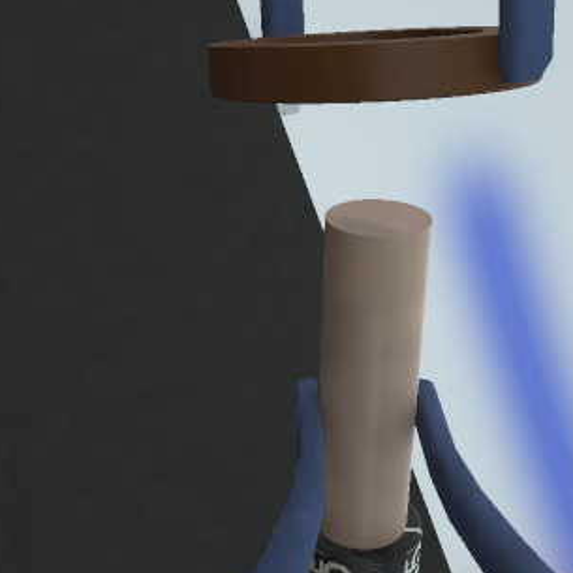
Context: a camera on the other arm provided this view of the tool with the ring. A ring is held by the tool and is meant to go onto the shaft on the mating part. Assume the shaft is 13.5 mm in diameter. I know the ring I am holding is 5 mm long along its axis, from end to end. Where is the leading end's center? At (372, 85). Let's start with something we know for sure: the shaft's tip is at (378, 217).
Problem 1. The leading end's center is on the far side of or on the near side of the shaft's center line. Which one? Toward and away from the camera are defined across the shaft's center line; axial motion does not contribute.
Near side

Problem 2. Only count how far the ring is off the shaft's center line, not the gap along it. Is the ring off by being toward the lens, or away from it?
Toward the lens, 4.3 mm.

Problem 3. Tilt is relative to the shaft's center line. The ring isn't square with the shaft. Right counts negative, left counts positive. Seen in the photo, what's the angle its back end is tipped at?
4.1°

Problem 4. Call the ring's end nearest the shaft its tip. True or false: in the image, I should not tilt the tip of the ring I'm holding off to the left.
False

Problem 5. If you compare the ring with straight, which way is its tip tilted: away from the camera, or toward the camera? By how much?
Toward the camera, 7.7 degrees

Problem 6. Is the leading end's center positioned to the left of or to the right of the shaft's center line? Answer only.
Left

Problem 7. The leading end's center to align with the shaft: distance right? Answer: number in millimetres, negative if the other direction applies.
1.6
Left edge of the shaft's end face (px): (325, 214)
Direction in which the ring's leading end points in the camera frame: [0.05, 0.95, 0.30]
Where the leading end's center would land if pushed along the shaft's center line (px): (365, 229)
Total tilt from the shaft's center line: 8.8°
